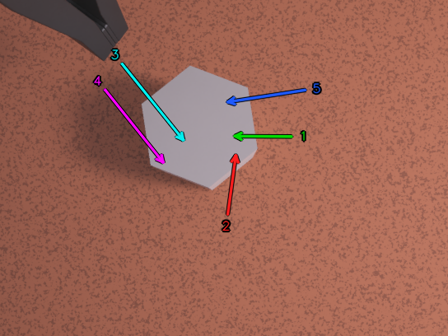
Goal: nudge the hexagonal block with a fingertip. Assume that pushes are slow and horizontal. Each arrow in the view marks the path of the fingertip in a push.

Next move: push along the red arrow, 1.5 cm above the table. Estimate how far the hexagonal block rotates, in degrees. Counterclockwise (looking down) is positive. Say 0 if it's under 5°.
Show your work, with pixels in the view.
The push goes from (227, 214) to (235, 155).
In the view, it goes mostly up.
The center of mass is at (202, 133).
The push's line passes right of the center of mass.
Pushing up, right of the center of mass, turns it counterclockwise.
Answer: 26
